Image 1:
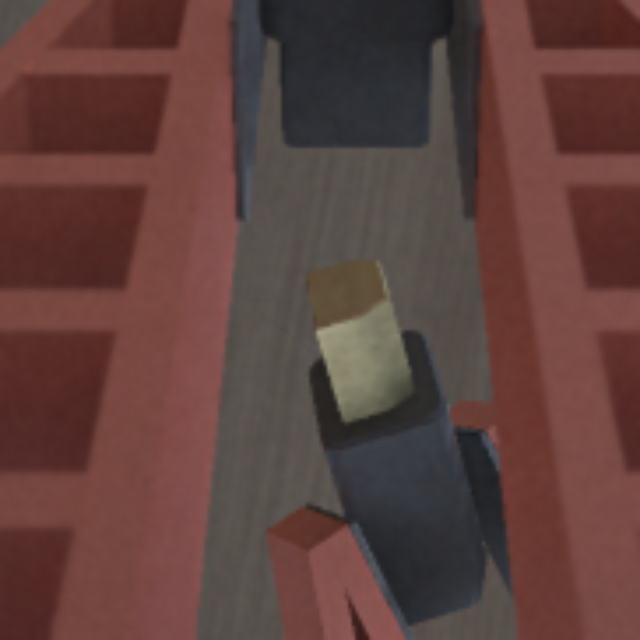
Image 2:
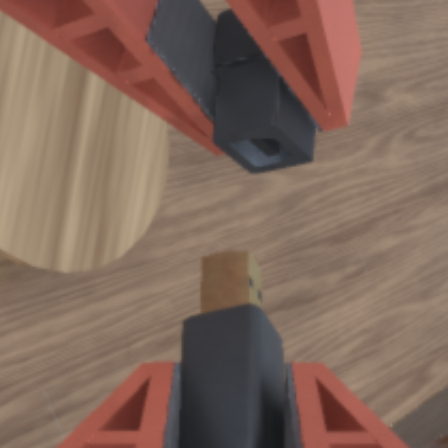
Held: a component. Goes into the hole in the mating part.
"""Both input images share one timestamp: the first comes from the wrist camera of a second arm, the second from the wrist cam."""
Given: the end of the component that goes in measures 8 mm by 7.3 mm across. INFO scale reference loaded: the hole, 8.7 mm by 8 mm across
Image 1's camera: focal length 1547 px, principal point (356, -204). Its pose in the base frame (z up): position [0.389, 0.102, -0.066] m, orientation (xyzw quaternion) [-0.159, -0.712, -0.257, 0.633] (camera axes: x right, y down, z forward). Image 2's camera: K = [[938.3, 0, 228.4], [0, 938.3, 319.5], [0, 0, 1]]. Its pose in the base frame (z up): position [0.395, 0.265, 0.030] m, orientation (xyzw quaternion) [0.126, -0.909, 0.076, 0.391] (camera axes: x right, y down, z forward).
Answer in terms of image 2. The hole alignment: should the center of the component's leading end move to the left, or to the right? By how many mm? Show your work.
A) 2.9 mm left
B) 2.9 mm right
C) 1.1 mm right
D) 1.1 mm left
Tip at (233, 265), hole at (263, 151)
Gap along the axis ≈ 21.6 mm
Pushed straight in, it lands at (245, 141)
Its miss has a component of 17.9 px to the left
Scale that way ≈ 6.09 px/mm
Offset = 17.9 / 6.09 = 2.9 mm
=> B

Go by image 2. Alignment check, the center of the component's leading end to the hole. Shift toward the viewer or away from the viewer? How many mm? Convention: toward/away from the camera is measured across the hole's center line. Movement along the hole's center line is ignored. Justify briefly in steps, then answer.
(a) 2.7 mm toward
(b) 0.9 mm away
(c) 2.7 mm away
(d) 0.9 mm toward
Image 2: tip at (233, 265), hole at (263, 151)
Image 1: tip at (346, 288), hole at (356, 91)
Let g be the gap along the axis, d the offset away from image 2's camera, and s the offset to the right in image 2
s ≈ -2.9 mm
In image 2 it looks 17.8 mm out along the axis: 0.88 g + 0.47 d = 17.8
In image 1 it looks 18.1 mm out along the axis: 0.71 g - 0.58 d - 0.4 s = 18.1
Solving: g = 21.7 mm, d = -2.7 mm
=> c

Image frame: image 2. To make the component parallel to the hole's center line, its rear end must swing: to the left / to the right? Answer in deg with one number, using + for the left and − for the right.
5

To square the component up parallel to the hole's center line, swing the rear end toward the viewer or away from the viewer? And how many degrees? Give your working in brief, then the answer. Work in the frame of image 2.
If it were straight, the component would be seen about 69° from end-on
It's seen about 53° from end-on
Its rear end leans 69 - 53 = 16° toward the viewer, so its tip points away from the viewer
=> Away, 16°

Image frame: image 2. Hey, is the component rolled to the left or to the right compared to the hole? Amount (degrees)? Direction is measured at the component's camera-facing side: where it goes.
Right, 11°
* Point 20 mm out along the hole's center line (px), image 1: (356, 243)
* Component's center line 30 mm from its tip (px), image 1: (413, 516)
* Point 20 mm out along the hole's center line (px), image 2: (252, 263)
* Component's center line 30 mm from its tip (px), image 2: (232, 439)
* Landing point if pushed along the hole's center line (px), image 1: (346, 124)

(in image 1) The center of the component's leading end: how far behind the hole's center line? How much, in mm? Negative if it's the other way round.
-3.9

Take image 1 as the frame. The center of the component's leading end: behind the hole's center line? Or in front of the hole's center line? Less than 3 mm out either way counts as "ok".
In front
